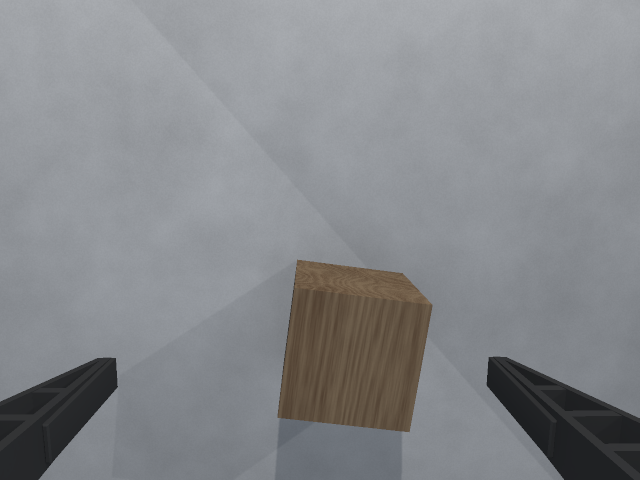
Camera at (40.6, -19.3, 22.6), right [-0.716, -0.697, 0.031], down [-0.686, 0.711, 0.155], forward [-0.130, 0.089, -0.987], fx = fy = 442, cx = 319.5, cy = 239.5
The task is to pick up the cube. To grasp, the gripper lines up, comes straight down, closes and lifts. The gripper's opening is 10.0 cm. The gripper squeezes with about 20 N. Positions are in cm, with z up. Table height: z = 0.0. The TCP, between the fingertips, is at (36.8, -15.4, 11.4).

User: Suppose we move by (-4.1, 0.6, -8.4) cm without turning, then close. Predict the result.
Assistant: It's held firmly, and lifts cleanly.

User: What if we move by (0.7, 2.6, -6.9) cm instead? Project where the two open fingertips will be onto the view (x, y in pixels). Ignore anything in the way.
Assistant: (131, 331) and (366, 331)

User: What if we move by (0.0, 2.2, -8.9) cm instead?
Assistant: (166, 319) and (377, 319)
